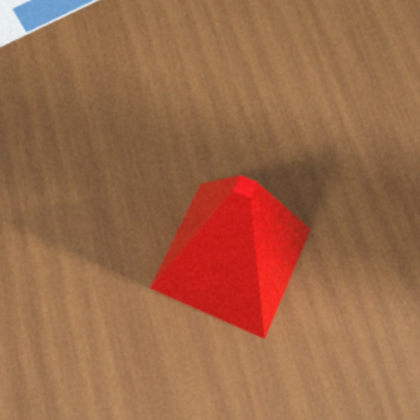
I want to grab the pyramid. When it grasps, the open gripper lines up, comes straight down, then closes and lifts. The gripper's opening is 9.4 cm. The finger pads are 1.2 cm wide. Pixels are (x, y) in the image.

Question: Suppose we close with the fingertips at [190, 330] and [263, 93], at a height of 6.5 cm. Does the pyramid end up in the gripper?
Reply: Yes
